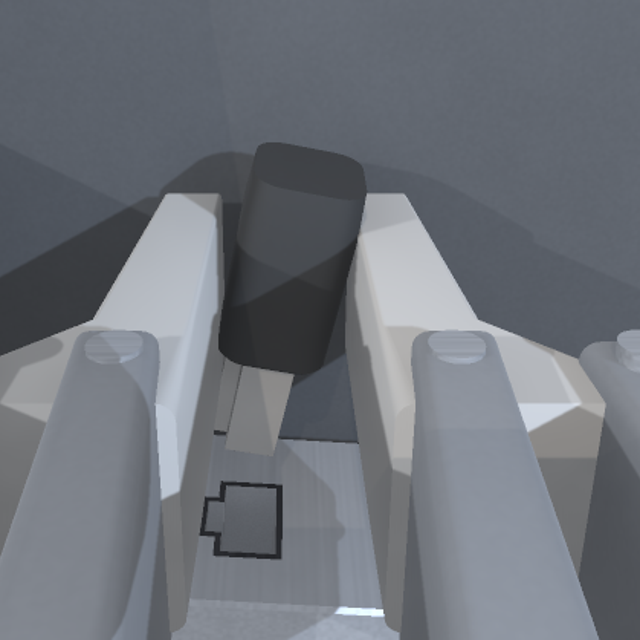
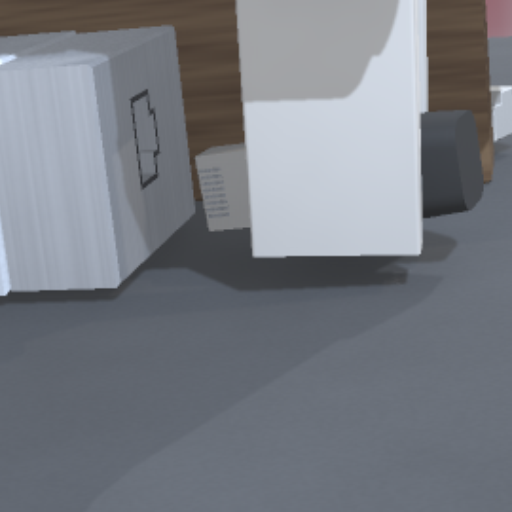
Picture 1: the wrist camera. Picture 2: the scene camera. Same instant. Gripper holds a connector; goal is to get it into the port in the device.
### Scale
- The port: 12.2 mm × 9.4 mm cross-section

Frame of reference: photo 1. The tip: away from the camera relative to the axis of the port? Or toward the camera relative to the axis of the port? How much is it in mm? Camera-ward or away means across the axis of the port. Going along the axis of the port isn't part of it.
8.5 mm away
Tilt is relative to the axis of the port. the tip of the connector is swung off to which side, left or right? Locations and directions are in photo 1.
left
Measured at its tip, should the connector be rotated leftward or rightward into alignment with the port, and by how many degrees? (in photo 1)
Rightward, 7°
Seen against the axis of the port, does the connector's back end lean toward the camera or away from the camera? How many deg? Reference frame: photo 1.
5 degrees toward
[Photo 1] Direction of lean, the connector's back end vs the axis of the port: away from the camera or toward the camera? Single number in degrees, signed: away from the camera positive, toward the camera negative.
-5
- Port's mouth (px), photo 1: x=249, y=518
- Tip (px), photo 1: x=250, y=424
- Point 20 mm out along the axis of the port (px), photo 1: x=258, y=395
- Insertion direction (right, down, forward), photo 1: [-0.07, 0.92, 0.39]
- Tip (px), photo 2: x=209, y=189
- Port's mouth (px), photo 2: x=144, y=138
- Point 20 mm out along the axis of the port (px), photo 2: x=272, y=130
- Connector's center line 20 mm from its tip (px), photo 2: x=333, y=175
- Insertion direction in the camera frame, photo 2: [-0.96, 0.03, 0.29]
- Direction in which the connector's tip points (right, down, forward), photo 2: [-0.90, 0.07, 0.43]
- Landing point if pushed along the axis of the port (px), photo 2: x=152, y=192
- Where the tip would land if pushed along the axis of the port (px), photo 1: x=247, y=475
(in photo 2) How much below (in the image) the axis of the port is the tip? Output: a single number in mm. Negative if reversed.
8.2
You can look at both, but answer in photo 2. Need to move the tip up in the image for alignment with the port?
Yes
